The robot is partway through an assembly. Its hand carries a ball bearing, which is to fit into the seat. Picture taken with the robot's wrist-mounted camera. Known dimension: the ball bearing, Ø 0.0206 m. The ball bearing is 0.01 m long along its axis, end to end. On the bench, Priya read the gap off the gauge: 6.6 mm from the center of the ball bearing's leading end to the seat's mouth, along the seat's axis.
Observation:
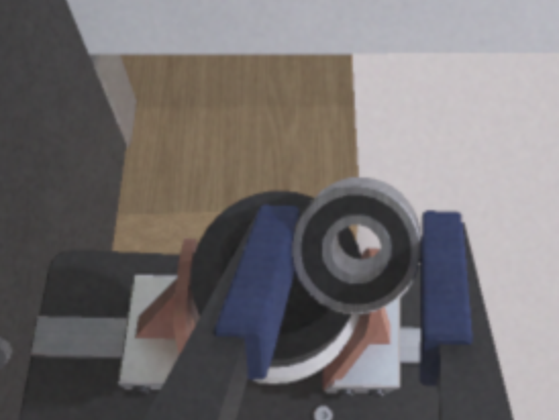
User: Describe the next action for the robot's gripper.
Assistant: Tilt the ball bearing's tail end 9° right and 27° up in the image, pivoting on its leading end. Shift the ball bearing 0.0135 m left and 0.0048 m down in the image. Then slide it straight in.
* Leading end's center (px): (360, 237)
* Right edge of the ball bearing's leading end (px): (420, 241)
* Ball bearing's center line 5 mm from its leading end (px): (358, 243)
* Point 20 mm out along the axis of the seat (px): (278, 240)
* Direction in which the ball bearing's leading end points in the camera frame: [0.02, -0.04, 1.00]
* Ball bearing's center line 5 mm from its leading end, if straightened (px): (363, 228)
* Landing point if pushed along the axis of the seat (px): (356, 247)
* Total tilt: 29°
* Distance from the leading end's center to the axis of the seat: 0.0144 m
